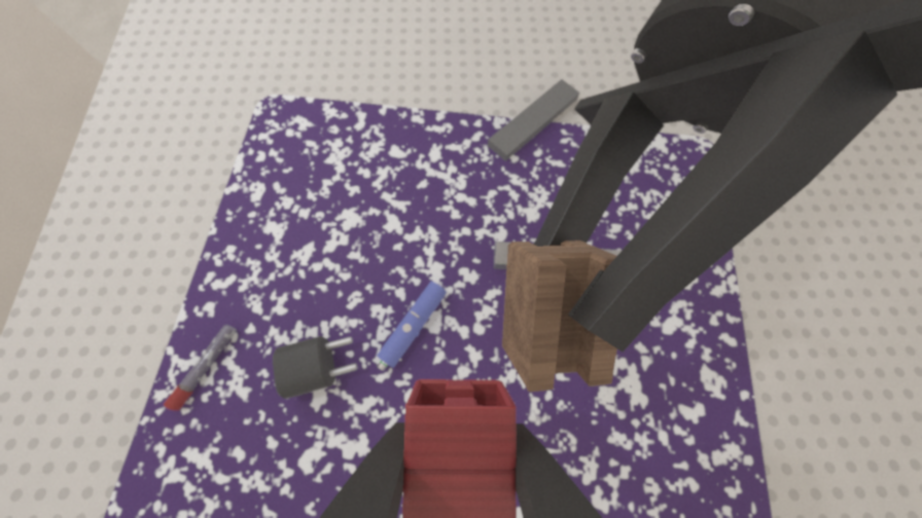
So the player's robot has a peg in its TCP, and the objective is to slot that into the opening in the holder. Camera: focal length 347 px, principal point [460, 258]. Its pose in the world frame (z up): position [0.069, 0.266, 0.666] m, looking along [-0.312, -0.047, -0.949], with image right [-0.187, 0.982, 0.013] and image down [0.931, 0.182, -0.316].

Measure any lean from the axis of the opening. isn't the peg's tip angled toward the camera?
no
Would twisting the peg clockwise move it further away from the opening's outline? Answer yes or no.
No
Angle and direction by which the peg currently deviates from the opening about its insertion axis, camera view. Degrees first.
9° counterclockwise
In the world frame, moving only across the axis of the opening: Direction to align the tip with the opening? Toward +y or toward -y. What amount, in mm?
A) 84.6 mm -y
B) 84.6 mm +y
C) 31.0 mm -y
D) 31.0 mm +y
C
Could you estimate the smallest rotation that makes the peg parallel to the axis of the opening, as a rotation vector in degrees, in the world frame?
[4, -20, 0]
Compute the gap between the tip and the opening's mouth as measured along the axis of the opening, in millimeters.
9.0
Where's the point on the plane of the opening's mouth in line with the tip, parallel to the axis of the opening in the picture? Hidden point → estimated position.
[552, 393]
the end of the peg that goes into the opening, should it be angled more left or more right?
right
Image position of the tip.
[551, 366]
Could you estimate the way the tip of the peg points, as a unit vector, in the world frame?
[0.82, 0.14, -0.55]
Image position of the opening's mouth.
[460, 391]
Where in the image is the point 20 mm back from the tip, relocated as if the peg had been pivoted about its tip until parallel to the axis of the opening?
[550, 307]
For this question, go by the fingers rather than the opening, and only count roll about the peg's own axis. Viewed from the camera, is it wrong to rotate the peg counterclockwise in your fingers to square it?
No
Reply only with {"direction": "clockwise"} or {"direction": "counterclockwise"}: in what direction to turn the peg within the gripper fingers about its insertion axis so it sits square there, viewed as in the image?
{"direction": "counterclockwise"}
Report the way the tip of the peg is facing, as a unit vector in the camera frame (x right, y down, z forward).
[-0.02, 0.97, 0.26]
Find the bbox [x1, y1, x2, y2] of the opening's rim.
[413, 380, 506, 404]
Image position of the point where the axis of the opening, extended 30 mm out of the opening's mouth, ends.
[461, 303]
